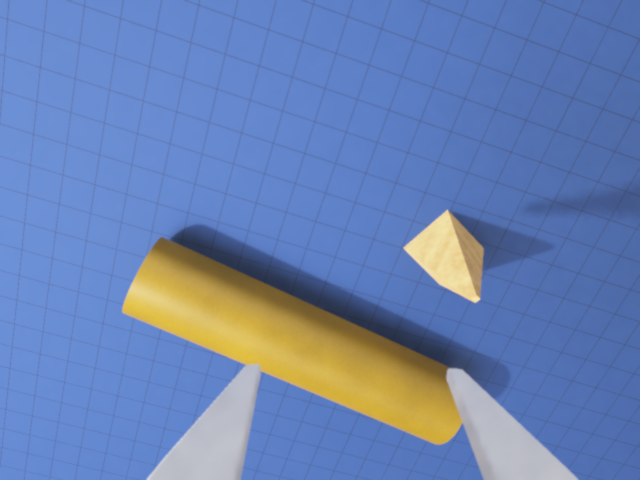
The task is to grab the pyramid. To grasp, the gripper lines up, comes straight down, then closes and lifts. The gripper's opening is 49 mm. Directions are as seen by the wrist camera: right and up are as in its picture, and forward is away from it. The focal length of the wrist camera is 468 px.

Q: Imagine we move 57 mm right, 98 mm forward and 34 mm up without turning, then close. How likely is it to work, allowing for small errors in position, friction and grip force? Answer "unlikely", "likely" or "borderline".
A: unlikely

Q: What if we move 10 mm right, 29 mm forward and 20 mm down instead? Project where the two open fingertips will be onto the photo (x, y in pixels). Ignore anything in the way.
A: [302, 408] and [453, 411]

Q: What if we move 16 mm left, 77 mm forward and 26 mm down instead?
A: [246, 380] and [361, 382]

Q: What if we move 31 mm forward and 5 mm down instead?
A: [272, 359] and [421, 362]

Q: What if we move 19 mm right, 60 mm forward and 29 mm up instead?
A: [328, 252] and [453, 255]

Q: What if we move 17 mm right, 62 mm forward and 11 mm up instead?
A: [322, 297] and [446, 299]

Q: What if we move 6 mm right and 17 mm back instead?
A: [278, 391] and [495, 395]

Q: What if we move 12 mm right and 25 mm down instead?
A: [306, 465] and [493, 469]

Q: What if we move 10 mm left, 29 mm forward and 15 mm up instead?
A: [239, 299] and [390, 302]
